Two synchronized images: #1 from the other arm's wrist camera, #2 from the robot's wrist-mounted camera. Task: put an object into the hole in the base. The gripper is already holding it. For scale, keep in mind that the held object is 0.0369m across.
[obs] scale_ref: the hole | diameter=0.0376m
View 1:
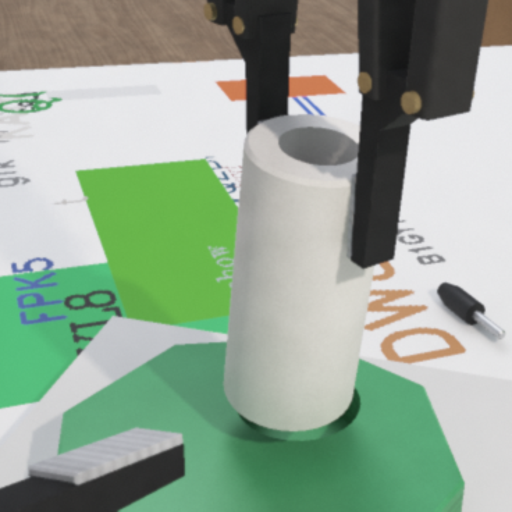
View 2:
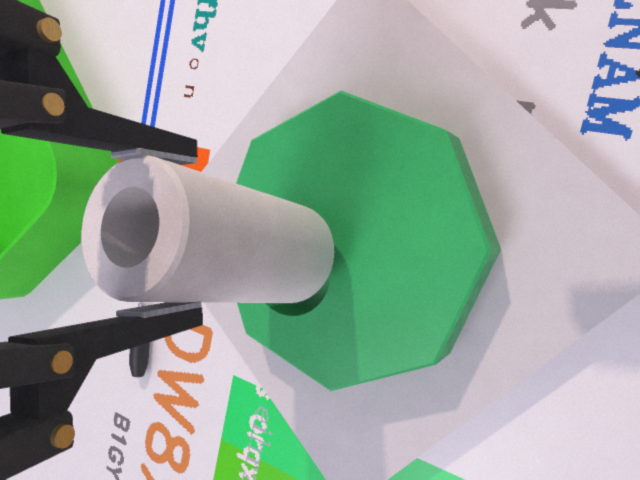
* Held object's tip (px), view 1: [289, 384]
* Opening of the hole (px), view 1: [298, 400]
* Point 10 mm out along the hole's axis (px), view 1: [299, 372]
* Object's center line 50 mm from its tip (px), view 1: [307, 237]
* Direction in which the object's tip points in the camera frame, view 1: [-0.15, 0.87, 0.48]
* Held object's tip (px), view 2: [290, 253]
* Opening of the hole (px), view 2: [289, 269]
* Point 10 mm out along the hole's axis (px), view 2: [276, 271]
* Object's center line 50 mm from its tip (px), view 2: [201, 238]
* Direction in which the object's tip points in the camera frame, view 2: [0.47, 0.11, 0.88]
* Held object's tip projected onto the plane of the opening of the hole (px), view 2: [307, 252]
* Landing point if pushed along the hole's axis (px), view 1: [287, 422]
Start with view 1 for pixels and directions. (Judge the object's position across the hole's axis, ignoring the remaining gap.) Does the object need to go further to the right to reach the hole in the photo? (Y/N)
Y
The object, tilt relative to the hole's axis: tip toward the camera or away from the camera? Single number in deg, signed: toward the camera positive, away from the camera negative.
-6.1
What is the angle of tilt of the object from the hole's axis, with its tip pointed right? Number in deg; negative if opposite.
-3.9
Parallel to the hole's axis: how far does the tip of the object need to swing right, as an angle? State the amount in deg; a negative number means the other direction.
3.9
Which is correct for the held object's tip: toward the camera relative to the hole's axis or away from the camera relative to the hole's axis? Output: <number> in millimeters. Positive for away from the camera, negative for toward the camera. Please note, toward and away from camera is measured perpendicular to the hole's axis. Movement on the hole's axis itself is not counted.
-10.6
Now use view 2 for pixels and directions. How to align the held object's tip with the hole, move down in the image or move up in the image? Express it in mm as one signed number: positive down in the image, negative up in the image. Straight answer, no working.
6.3
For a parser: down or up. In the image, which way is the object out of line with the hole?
up
